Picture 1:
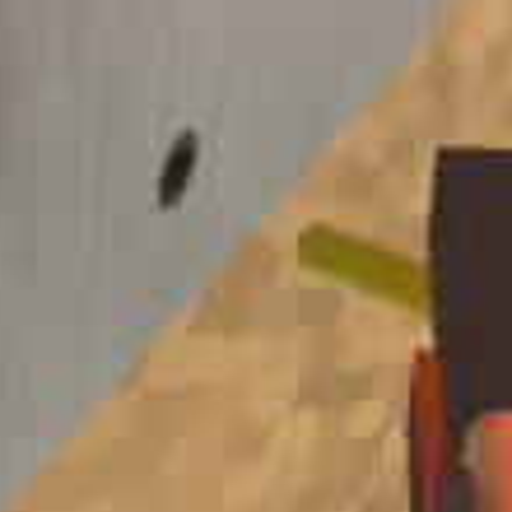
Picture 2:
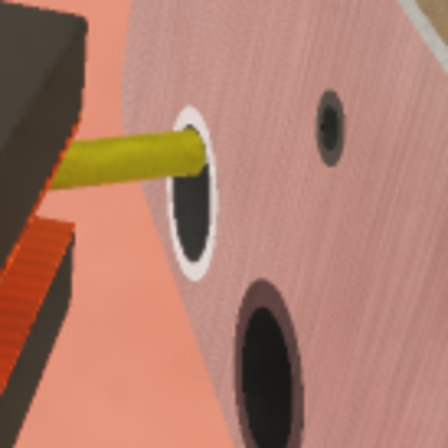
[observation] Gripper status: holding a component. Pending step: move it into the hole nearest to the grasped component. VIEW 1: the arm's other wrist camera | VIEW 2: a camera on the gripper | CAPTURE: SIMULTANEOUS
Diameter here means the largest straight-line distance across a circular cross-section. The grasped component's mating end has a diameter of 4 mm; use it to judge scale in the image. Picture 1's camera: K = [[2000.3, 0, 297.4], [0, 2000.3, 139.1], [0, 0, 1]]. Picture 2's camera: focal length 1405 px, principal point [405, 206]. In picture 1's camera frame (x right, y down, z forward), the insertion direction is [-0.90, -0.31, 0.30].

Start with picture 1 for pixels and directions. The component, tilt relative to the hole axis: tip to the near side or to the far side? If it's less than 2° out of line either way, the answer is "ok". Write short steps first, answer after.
If it were straight, the component would be seen about 74° from end-on
It's seen about 68° from end-on
Its rear end leans 74 - 68 = 6° to the near side, so its tip points to the far side
Answer: Far side
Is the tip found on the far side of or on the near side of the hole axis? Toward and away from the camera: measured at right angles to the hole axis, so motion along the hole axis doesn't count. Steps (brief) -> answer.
Picture 1: tip at [304, 241], hole at [177, 170]
Picture 2: tip at [200, 150], hole at [330, 128]
Let g be the gap along the axis, d the offset away from picture 1's camera, and s the offset downward in picture 1
s ≈ 2.1 mm
In picture 1 it looks 11.5 mm out along the axis: 0.94 g + 0.35 d = 11.5
In picture 2 it looks 1.8 mm across the axis (down is positive): -0.95 d - 0.32 s = 1.8
Solving: g = 13.2 mm, d = -2.6 mm
Answer: Near side
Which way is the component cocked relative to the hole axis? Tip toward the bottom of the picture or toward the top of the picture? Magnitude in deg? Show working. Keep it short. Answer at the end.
Tip at [304, 241]
10 mm back along its center line: [414, 285]
If it were straight, that would be at [419, 282]
The difference has a component of 4.0 px toward the bottom of the picture
At about 12.77 px/mm, that's 4.0 / 12.77 = 0.3 mm
Its rear end leans asin(0.3 / 10) = 2° that way, so its tip points toward the top of the picture
Answer: 2° up
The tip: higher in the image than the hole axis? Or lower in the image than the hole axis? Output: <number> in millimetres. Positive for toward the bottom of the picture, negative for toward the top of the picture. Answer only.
2.1
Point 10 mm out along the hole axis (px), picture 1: [285, 208]
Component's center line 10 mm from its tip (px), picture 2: [87, 163]
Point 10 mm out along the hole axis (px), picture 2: [226, 129]
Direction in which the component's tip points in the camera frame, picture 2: [0.88, -0.12, 0.47]
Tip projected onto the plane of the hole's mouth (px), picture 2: [342, 148]
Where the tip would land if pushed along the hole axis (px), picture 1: [158, 189]
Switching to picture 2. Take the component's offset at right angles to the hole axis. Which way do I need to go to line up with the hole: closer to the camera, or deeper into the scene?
Deeper into the scene.
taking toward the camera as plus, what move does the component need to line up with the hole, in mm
-2.8 mm
